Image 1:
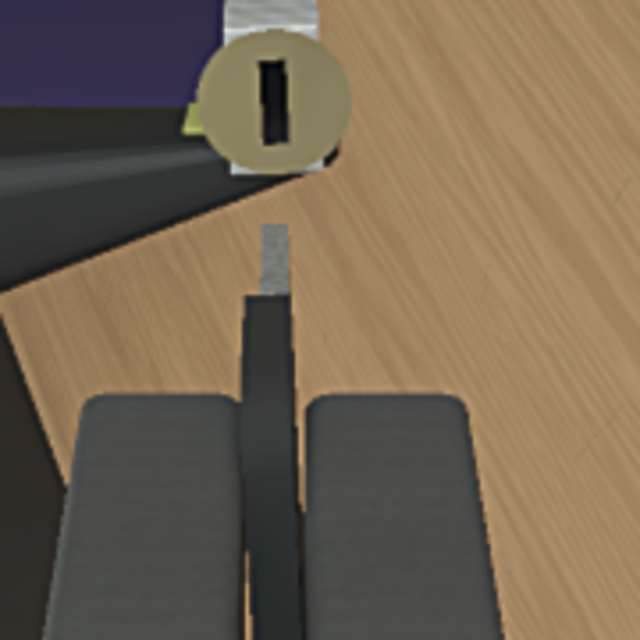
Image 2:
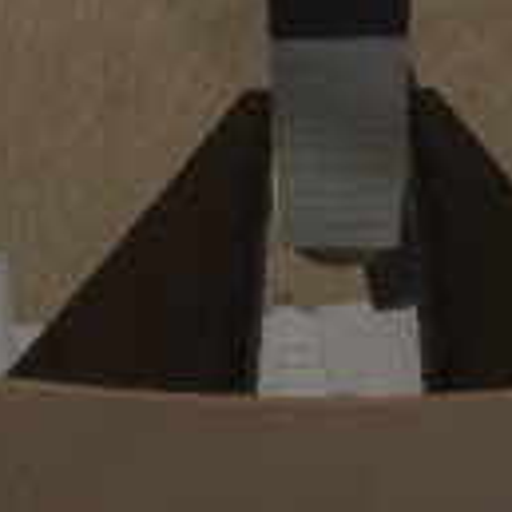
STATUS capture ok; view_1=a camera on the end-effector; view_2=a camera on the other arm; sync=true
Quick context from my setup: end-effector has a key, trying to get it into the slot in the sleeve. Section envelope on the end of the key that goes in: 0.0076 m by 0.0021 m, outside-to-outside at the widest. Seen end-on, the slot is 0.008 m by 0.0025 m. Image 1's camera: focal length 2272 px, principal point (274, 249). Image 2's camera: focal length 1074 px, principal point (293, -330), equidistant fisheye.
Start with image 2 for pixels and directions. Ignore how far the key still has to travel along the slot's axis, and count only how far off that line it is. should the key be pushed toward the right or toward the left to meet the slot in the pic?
toward the right
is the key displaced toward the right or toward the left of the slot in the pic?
toward the left
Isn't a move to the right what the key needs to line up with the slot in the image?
Yes
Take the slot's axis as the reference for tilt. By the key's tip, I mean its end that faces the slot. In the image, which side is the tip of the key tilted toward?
Left
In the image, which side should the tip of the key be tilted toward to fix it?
Right
